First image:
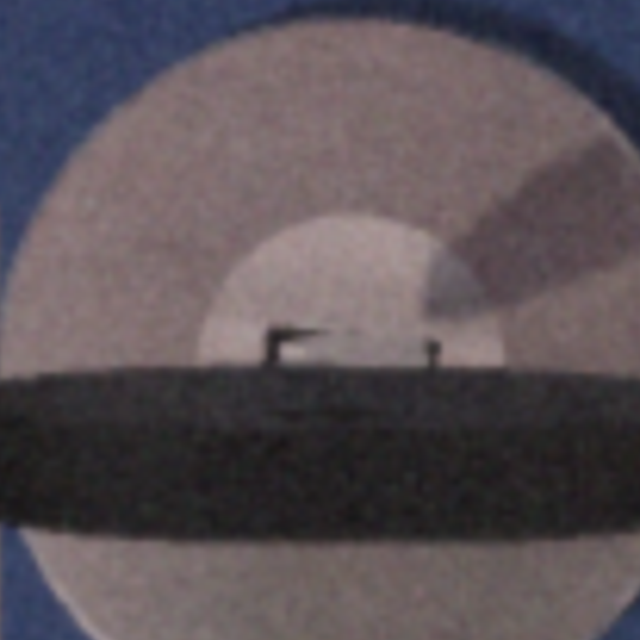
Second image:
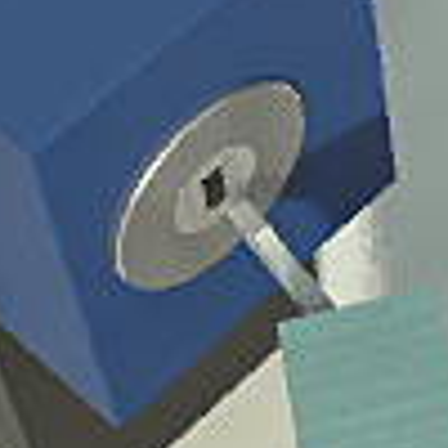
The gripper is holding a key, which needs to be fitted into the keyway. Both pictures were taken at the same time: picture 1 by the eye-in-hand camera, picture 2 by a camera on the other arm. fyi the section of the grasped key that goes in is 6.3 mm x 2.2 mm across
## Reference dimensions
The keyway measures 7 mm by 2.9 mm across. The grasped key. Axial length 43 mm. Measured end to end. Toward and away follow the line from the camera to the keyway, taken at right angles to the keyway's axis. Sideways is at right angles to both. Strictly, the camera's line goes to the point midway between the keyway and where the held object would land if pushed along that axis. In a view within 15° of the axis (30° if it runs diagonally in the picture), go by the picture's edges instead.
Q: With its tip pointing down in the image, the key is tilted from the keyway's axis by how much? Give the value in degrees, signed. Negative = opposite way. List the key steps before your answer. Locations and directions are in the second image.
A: Tip at (237, 208)
10 mm back along its center line: (290, 272)
If it were straight, that would be at (299, 259)
The difference has a component of 15.1 px down in the image
At about 9.1 px/mm, that's 15.1 / 9.1 = 1.7 mm
Its tail end leans asin(1.7 / 10) = 10° that way, so its tip points up in the image
So: -10
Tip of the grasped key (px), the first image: (340, 362)
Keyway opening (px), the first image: (349, 369)
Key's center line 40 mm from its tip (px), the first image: (338, 475)
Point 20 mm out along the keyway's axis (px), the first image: (296, 331)
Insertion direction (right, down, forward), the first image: [0.01, 0.24, 0.97]
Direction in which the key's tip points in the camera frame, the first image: [-0.08, 0.09, 0.99]
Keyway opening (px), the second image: (214, 189)
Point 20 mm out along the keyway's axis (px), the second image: (338, 293)
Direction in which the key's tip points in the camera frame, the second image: [-0.63, -0.68, 0.36]
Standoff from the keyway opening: 3.8 mm
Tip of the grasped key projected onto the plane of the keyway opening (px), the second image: (214, 188)
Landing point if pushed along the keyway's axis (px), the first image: (349, 369)

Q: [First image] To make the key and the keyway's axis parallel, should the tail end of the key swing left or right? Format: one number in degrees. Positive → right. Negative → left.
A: -5

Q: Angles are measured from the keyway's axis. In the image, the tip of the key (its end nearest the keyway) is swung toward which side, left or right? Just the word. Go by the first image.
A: left
